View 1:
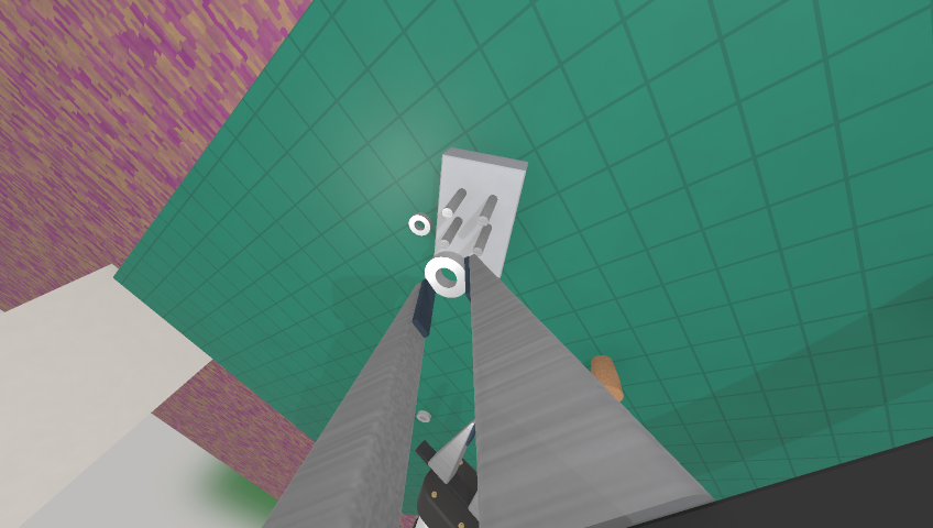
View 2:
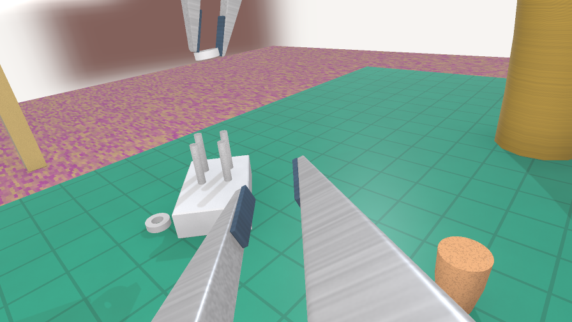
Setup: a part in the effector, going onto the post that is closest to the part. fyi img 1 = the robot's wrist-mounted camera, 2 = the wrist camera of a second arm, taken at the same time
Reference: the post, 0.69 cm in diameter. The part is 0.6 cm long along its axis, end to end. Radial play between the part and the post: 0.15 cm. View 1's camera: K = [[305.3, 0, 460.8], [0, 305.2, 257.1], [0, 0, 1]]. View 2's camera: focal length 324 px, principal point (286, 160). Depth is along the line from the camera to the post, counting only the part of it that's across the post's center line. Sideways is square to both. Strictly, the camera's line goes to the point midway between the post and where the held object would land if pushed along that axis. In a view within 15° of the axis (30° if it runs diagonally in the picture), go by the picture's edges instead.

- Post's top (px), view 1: (482, 221)
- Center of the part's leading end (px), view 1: (451, 271)
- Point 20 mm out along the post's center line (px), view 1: (476, 236)
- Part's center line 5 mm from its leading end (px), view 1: (446, 276)
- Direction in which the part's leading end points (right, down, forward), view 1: [0.34, -0.45, 0.83]
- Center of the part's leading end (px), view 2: (207, 57)
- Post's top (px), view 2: (223, 131)
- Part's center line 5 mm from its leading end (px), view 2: (206, 51)
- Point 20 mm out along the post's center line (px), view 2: (219, 110)
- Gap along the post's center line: 6.37 cm
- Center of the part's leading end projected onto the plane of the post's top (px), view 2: (220, 129)
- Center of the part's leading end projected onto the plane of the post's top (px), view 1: (480, 213)
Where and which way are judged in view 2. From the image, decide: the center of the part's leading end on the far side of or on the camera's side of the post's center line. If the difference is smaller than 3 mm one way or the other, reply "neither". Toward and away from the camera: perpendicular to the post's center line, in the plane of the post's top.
Far side
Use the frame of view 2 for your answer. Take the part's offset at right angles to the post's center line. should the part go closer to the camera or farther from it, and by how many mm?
closer to the camera, 5.2 mm
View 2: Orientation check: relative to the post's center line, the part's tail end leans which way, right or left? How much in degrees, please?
5° left
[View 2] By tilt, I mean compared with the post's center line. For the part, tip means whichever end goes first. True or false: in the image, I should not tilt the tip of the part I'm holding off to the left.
False
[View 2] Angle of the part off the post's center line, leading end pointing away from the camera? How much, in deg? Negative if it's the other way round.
-4
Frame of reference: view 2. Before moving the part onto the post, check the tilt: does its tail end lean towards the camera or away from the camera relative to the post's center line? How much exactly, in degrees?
4° away
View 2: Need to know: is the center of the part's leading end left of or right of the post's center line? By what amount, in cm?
0.19 cm left
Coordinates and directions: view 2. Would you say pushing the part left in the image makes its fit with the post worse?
Yes
